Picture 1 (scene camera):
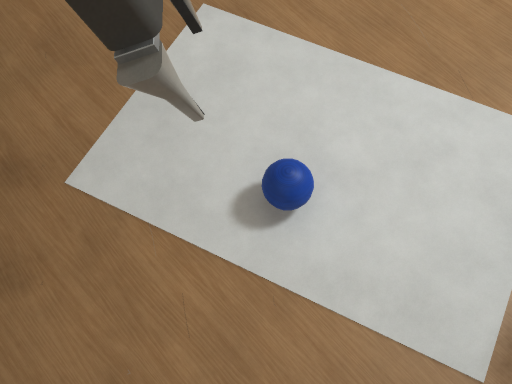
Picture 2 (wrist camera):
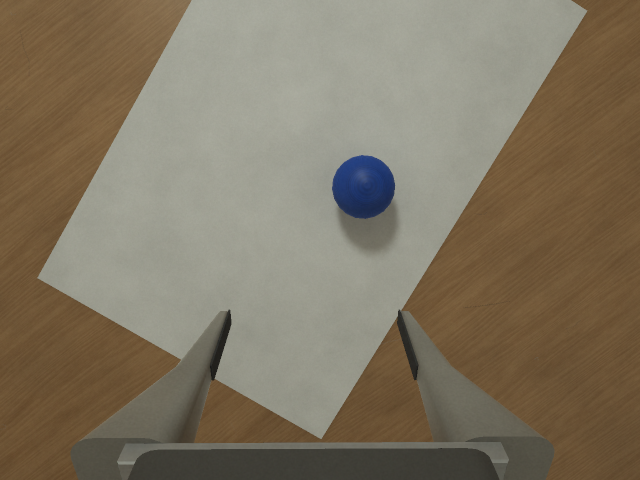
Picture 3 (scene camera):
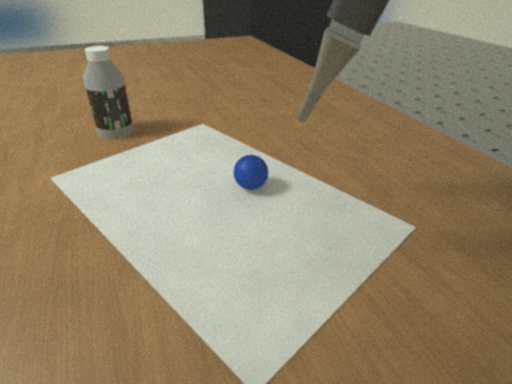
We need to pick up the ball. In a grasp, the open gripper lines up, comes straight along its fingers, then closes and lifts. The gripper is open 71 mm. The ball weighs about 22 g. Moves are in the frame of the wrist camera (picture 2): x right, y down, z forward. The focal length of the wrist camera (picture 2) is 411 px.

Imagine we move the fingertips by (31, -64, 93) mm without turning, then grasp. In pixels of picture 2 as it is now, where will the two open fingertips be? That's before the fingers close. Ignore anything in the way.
(309, 192) and (418, 192)

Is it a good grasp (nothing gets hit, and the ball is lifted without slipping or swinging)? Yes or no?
Yes
